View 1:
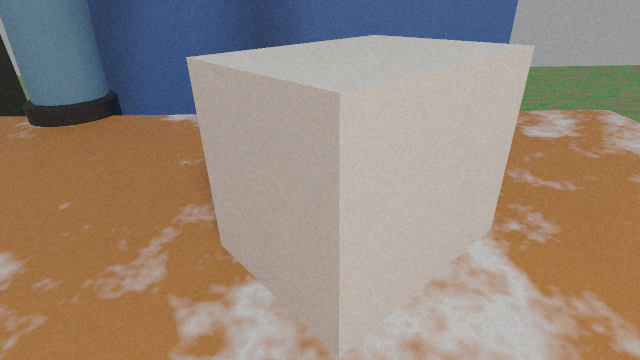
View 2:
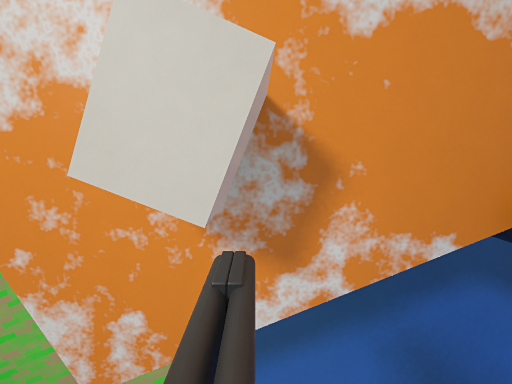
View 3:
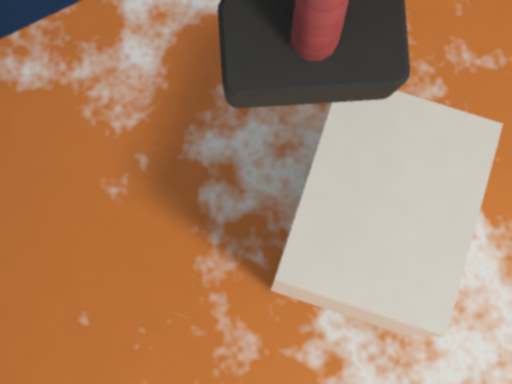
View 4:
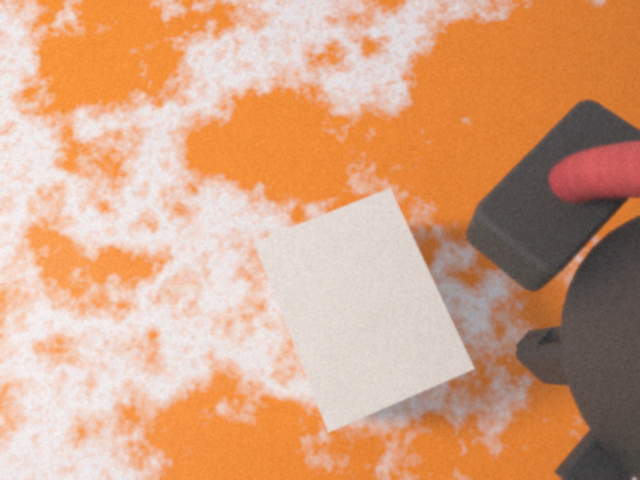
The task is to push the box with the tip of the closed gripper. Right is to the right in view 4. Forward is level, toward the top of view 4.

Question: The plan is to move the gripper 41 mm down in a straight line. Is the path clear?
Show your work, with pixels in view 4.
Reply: Path of the gripper's tip: (541, 356) to (512, 357)
Height above the table: 124 mm to 83 mm
Nothing is in the way.
Answer: Yes
